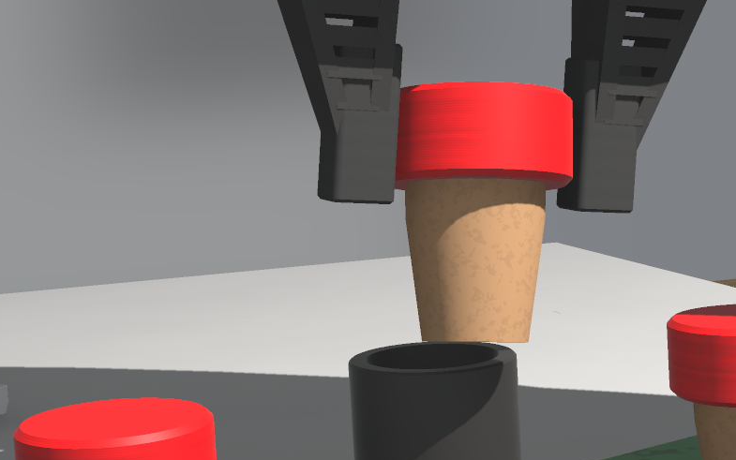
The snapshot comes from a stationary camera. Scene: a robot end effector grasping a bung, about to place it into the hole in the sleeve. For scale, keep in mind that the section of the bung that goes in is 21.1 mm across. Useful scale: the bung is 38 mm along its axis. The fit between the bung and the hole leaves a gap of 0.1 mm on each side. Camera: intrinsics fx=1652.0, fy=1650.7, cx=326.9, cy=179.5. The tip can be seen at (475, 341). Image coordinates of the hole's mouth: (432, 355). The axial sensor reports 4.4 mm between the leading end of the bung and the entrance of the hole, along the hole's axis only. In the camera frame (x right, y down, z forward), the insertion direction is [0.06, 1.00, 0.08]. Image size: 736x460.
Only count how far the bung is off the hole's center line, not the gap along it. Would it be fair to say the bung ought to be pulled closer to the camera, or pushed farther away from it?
pushed
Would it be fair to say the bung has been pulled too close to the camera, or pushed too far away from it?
pulled
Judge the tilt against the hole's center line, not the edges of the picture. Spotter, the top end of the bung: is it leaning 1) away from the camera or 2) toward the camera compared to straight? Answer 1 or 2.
1
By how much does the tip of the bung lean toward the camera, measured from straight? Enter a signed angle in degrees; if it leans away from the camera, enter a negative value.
10°
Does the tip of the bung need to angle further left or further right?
Further right
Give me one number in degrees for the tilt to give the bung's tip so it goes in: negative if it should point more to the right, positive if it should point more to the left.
-3°
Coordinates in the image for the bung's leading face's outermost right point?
(528, 342)
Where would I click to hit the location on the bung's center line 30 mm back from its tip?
(475, 144)
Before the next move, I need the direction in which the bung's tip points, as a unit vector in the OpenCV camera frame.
[-0.01, 0.99, -0.10]
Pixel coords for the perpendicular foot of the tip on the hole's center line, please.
(430, 328)
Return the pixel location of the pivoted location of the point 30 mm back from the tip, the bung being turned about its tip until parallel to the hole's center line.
(464, 143)
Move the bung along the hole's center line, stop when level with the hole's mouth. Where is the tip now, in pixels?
(476, 370)
